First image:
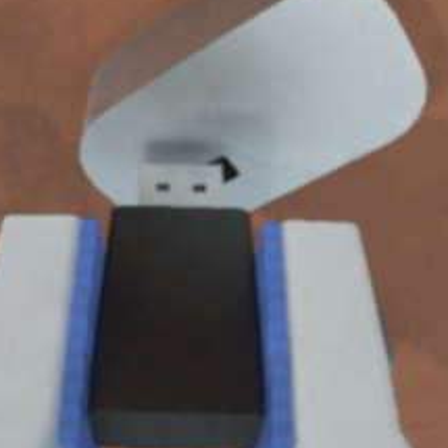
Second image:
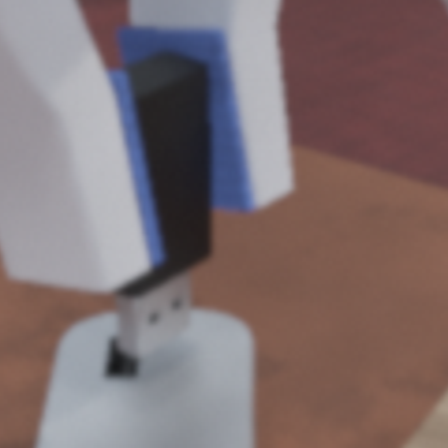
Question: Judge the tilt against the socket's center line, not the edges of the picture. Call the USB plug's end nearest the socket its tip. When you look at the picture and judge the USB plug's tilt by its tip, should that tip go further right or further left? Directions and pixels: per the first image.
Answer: The tip should go further left.

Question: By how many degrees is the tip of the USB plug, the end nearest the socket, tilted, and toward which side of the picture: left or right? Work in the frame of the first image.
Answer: 2° to the right

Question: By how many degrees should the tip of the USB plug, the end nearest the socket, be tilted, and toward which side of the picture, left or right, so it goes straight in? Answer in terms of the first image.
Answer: 2° to the left

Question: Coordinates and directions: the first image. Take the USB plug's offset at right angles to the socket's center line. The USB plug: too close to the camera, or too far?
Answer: Too close

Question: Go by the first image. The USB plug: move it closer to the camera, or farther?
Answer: Farther

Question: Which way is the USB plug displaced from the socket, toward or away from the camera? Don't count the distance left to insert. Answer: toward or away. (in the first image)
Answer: toward

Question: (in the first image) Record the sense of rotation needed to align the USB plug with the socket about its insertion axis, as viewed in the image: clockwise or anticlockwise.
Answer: anticlockwise

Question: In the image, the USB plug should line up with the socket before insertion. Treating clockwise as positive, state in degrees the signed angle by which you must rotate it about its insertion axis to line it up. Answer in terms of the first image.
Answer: -37°

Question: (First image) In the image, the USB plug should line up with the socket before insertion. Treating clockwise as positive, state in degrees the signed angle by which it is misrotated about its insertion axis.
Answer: +37°

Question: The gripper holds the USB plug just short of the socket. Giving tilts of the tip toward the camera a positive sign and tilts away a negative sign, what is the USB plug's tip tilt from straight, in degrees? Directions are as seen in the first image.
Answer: -2°

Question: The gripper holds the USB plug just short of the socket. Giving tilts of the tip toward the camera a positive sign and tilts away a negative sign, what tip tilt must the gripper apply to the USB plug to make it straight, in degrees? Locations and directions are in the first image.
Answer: +2°

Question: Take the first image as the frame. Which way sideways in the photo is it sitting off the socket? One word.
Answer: left
